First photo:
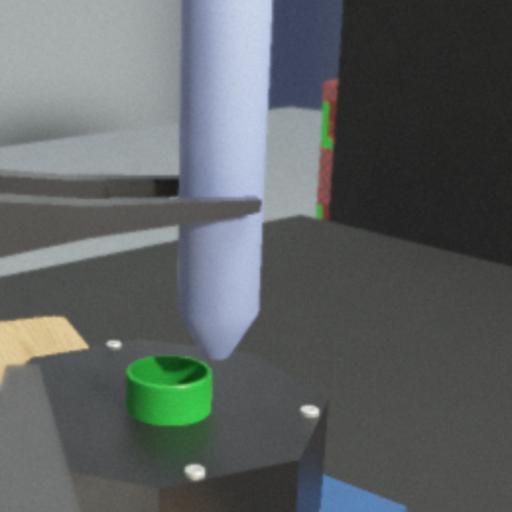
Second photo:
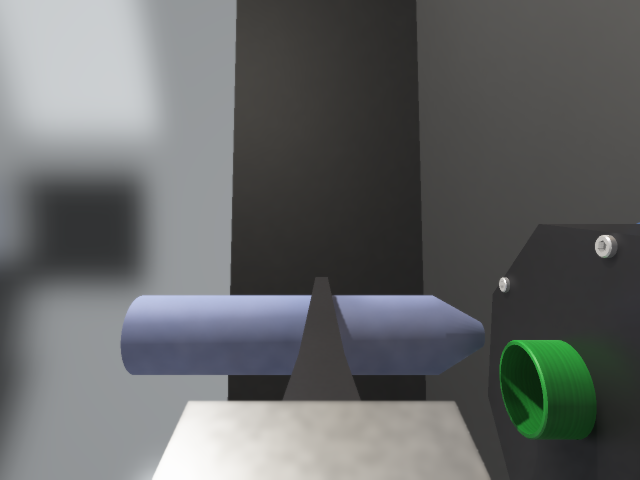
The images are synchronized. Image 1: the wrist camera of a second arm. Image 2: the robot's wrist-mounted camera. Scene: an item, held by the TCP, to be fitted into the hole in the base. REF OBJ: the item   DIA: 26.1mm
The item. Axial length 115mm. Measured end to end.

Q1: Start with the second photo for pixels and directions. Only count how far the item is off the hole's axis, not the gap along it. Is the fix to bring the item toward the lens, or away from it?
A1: Toward the lens, 4 mm.

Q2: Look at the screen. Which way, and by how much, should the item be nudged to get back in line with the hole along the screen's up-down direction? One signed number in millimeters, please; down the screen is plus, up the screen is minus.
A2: +17 mm
